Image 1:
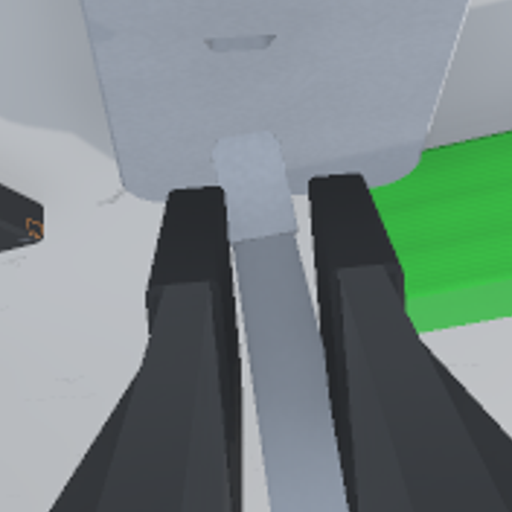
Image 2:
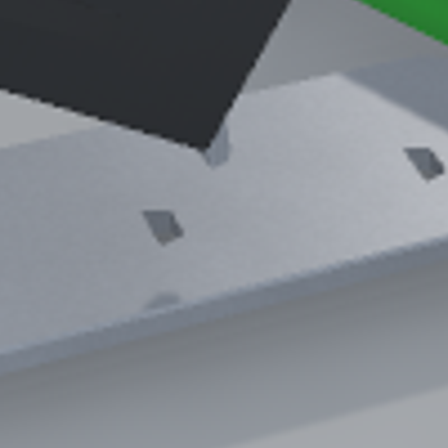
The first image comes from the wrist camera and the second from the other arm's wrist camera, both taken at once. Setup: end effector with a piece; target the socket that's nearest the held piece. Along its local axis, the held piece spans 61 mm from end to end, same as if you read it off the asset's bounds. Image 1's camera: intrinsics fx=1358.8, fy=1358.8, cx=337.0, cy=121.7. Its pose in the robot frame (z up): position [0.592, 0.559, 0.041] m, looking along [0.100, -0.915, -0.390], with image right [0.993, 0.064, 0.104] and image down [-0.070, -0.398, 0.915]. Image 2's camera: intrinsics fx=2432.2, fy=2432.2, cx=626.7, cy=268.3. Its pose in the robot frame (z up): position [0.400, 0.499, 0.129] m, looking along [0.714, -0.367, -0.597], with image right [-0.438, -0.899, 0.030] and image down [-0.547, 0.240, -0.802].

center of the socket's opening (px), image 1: (239, 43)
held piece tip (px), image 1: (243, 139)
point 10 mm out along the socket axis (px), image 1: (248, 146)
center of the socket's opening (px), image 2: (164, 225)
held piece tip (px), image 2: (213, 156)
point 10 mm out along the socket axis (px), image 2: (155, 142)
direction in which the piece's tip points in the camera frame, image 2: [0.05, 0.84, 0.54]
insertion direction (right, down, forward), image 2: [-0.03, 0.80, 0.60]
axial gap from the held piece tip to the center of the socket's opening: 7 mm
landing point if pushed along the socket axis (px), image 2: (218, 213)
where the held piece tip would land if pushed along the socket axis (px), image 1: (238, 70)
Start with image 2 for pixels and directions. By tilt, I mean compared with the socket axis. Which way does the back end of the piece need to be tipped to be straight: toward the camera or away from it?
The back end needs to be tipped toward the camera.
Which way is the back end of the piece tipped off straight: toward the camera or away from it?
The back end is tipped away from the camera.
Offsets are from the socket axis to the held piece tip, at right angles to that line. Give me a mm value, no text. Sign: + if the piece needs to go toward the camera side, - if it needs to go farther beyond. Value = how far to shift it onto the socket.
1
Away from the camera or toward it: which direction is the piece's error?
Away from the camera.
